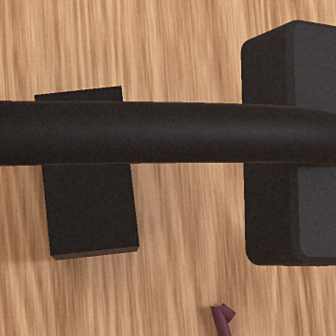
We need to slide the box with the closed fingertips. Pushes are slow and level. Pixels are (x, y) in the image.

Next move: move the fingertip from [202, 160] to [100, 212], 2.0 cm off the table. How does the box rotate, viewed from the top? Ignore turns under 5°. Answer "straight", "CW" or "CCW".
CW

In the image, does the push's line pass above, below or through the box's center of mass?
Below it

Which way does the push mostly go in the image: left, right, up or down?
left
